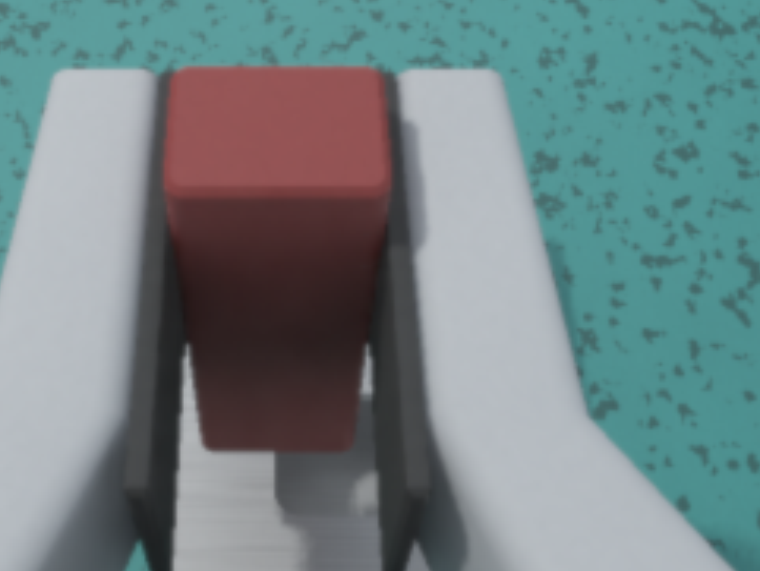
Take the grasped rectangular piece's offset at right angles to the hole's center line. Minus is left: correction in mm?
8.1 mm

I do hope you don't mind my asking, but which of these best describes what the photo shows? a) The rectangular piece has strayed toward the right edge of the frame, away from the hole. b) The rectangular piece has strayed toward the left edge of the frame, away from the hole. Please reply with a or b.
b

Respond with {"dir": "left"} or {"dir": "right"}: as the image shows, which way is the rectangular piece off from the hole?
{"dir": "left"}
